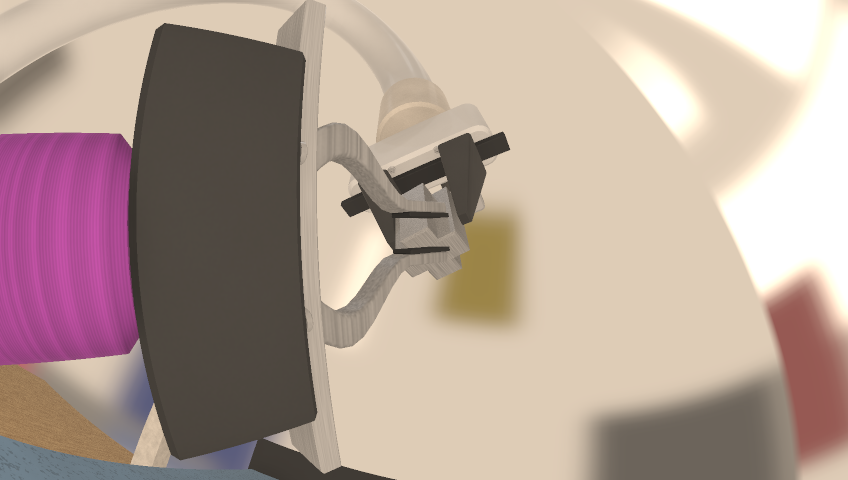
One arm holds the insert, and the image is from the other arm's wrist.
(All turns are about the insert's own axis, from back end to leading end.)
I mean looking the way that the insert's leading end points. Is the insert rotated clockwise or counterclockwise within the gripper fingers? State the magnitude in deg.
clockwise, 7 deg
